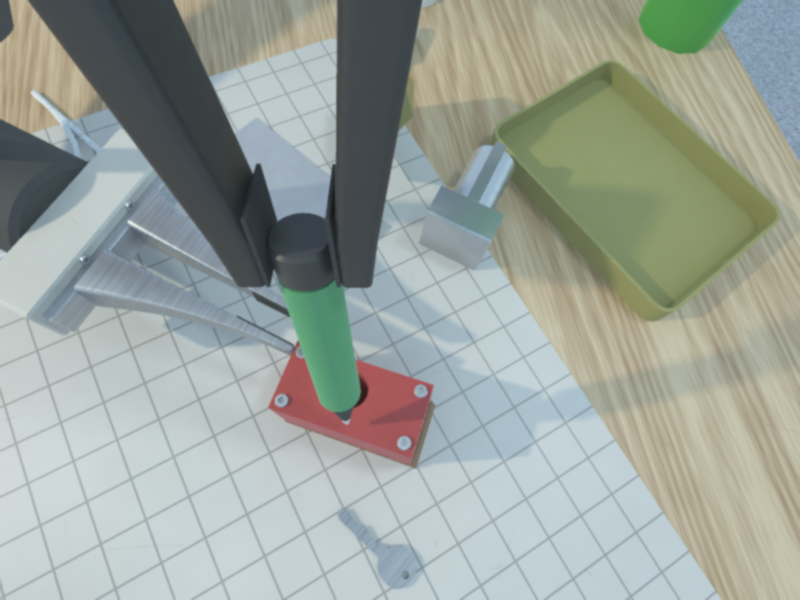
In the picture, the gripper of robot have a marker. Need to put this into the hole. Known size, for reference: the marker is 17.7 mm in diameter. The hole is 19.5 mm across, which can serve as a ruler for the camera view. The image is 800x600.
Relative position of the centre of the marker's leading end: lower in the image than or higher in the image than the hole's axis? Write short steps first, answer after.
Leading end at [347, 422], hole at [349, 389]
Gap along the axis ≈ 9.1 mm
Pushed straight in, it lands at [349, 425]
Its miss has a component of 36.0 px down in the image
Scale that way ≈ 1.99 px/mm
Offset = 36.0 / 1.99 = 18.1 mm
Answer: Lower

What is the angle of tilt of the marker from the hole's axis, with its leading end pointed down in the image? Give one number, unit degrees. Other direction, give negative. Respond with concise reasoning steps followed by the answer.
Leading end at [347, 422]
50 mm back along its center line: [335, 377]
If it were straight, that would be at [332, 402]
The difference has a component of 25.5 px up in the image
At about 2.55 px/mm, that's 25.5 / 2.55 = 10.0 mm
Its rear end leans asin(10.0 / 50) = 12° that way, so its leading end points down in the image
Answer: 12

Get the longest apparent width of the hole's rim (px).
39 px

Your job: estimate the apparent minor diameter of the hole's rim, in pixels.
37 px

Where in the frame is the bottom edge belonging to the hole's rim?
[348, 408]

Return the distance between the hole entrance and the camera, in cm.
25.2 cm

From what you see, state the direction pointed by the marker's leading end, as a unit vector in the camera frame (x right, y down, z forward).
[0.00, 0.57, 0.82]

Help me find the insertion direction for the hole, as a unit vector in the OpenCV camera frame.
[0.01, 0.39, 0.92]
